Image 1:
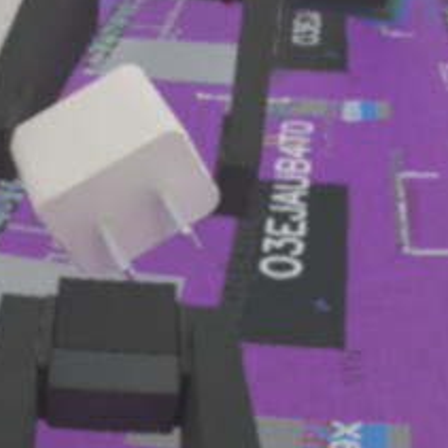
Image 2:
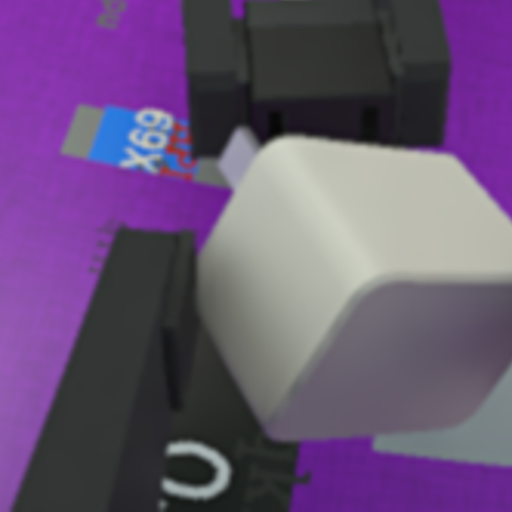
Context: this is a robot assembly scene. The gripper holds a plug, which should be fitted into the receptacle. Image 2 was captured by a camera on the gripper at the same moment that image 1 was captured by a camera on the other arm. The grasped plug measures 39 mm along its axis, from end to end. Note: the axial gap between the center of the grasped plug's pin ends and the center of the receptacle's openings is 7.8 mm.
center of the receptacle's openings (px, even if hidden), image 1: [116, 302]
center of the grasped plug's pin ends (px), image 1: [162, 259]
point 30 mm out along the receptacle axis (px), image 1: [120, 194]
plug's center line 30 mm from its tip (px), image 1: [108, 163]
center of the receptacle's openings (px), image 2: [323, 128]
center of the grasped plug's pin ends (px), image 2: [271, 150]
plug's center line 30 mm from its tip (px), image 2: [382, 306]
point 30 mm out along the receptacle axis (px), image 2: [349, 289]
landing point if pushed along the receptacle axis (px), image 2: [267, 112]
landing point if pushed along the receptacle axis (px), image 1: [163, 290]
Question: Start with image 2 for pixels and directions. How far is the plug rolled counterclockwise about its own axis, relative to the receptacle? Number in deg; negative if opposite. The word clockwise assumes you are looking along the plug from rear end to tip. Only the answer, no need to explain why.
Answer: -28.6
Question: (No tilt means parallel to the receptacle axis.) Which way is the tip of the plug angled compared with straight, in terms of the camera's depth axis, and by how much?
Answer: Toward the camera, 2.7°
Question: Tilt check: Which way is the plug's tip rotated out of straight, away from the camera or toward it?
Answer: The tip is rotated 2.7° toward the camera.
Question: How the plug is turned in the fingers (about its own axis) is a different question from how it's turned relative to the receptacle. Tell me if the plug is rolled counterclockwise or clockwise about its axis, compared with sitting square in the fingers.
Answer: clockwise
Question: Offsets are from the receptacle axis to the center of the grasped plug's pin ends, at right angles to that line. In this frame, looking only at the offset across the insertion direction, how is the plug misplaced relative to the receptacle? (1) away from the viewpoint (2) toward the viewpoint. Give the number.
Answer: 2
